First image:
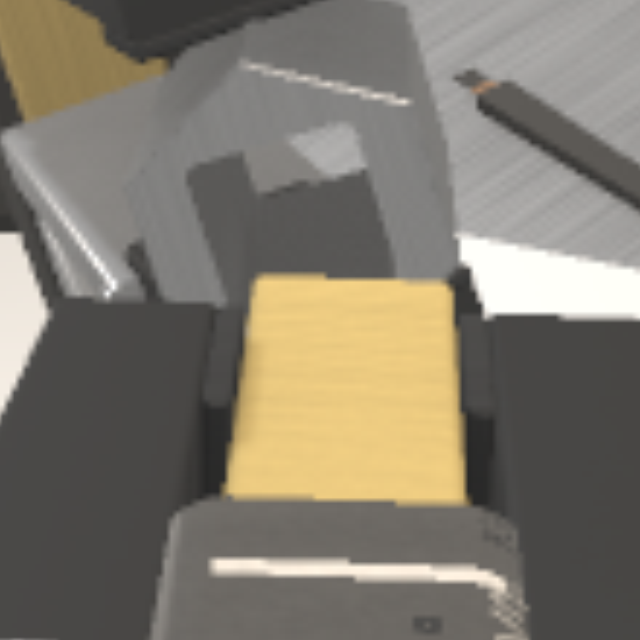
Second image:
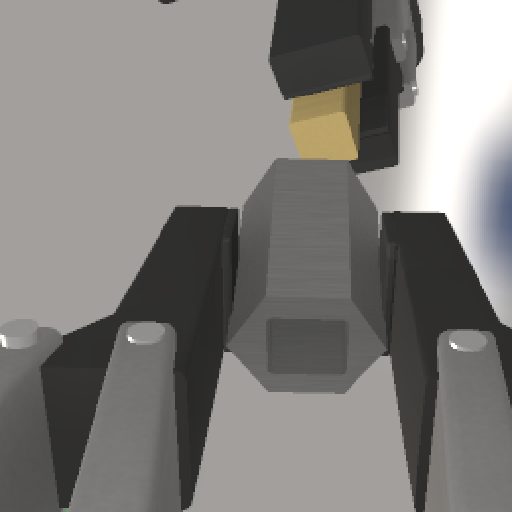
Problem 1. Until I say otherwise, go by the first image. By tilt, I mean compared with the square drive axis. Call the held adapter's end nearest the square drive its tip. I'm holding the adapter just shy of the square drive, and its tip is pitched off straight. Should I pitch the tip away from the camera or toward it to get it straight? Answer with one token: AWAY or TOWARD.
AWAY

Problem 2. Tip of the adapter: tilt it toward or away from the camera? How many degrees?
Away, 3°

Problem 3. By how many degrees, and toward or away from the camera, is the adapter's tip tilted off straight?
3 degrees, toward the camera.

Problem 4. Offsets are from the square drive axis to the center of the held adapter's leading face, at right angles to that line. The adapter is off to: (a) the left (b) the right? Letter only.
a

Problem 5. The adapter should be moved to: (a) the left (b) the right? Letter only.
b

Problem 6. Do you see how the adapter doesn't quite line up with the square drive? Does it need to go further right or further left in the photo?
It needs to go further right.
